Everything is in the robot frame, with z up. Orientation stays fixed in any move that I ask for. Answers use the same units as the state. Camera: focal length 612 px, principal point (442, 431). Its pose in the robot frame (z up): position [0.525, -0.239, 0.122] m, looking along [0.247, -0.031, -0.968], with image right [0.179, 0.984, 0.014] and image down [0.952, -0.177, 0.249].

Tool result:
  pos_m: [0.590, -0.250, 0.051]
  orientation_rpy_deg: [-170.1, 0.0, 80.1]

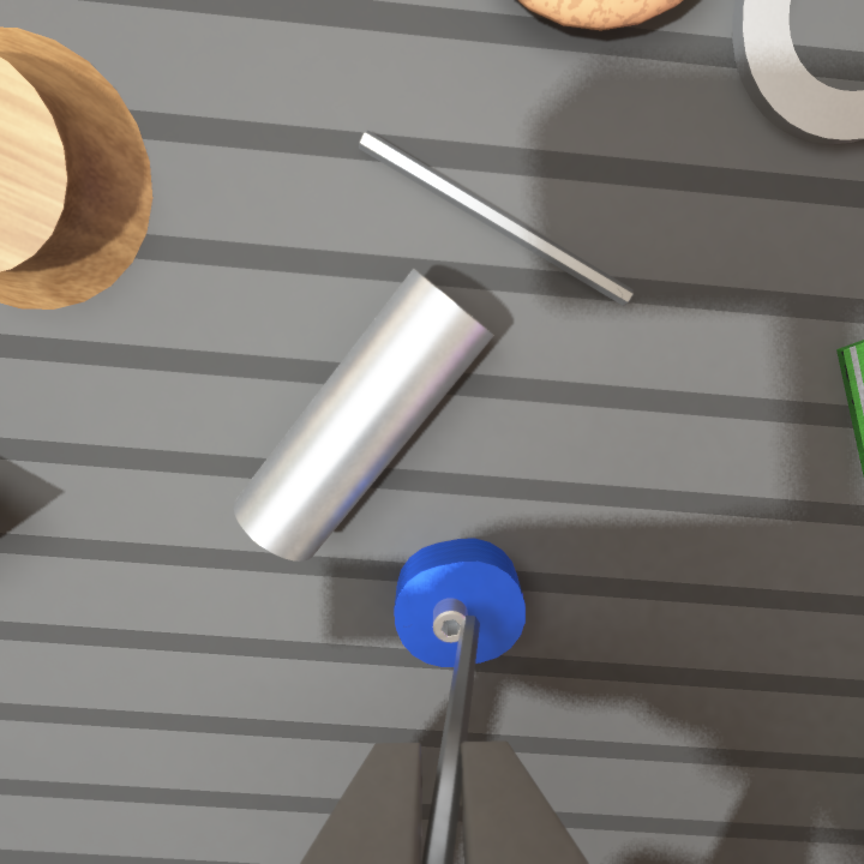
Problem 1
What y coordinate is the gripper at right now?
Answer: -0.250 m
